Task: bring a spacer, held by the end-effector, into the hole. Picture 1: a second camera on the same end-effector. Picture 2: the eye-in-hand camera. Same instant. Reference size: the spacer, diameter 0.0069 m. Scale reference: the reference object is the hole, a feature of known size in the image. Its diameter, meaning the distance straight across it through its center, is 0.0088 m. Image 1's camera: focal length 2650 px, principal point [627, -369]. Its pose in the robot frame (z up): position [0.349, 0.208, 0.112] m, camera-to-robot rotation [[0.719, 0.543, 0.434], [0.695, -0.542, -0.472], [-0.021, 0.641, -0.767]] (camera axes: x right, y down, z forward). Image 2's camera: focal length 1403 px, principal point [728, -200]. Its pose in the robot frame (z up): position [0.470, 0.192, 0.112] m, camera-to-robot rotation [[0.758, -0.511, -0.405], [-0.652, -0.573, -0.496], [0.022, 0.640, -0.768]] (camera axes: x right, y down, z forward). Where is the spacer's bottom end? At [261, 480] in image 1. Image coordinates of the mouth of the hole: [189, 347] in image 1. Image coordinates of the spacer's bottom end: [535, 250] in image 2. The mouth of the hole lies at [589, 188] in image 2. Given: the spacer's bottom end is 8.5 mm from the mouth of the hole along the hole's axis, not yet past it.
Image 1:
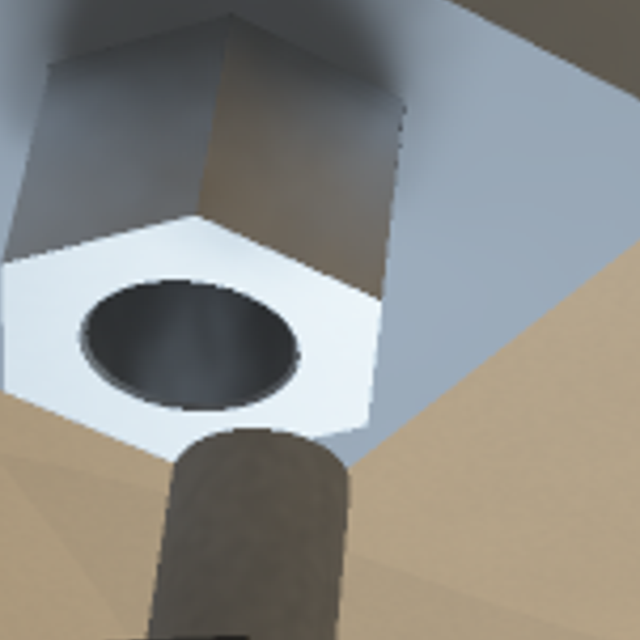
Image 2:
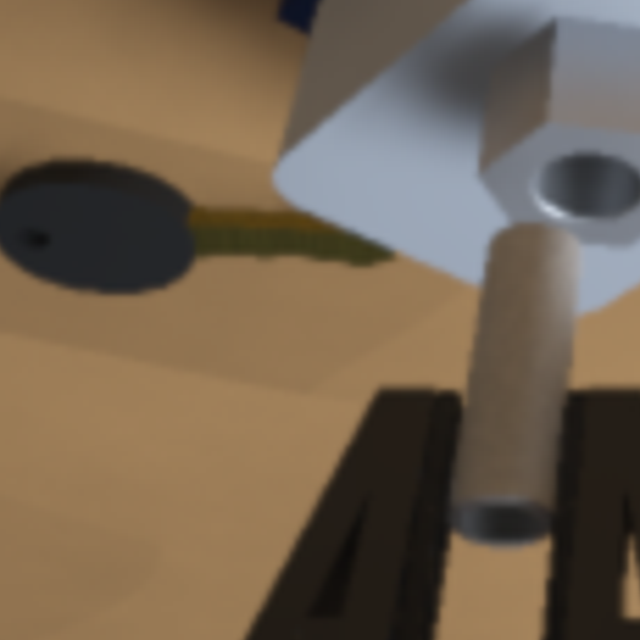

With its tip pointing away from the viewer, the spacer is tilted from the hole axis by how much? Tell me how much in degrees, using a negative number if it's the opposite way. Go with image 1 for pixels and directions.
2

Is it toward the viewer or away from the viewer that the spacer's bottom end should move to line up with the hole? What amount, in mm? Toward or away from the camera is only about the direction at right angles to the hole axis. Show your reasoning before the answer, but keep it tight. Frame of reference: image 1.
Image 1: tip at [261, 480], hole at [189, 347]
Image 2: tip at [535, 250], hole at [589, 188]
Let g be the gap along the axis, d the offset away from image 1's camera, and s the offset to the right in image 1
s ≈ 3.7 mm
In image 1 it looks 4.5 mm out along the axis: 0.83 g + 0.56 d - 0.01 s = 4.5
In image 2 it looks -3.6 mm across the axis (right is positive): 0.98 d + 0.18 s = -3.6
Solving: g = 8.4 mm, d = -4.4 mm
Answer: 4.4 mm away

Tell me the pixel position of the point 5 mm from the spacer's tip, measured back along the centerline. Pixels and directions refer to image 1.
[246, 598]

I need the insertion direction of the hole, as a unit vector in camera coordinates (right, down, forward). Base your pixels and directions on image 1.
[0.02, -0.64, 0.77]

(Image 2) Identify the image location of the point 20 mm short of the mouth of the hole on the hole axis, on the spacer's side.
[573, 436]

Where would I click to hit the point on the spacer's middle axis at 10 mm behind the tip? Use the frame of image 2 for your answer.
[519, 380]

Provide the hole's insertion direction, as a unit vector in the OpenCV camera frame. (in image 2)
[-0.02, -0.64, 0.77]

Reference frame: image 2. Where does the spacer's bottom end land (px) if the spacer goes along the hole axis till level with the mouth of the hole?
[544, 153]

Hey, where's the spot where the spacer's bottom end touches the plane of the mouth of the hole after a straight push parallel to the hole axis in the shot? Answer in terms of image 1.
[287, 297]

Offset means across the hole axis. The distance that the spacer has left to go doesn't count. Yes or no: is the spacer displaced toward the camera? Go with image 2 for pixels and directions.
Yes

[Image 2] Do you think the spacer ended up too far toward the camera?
Yes
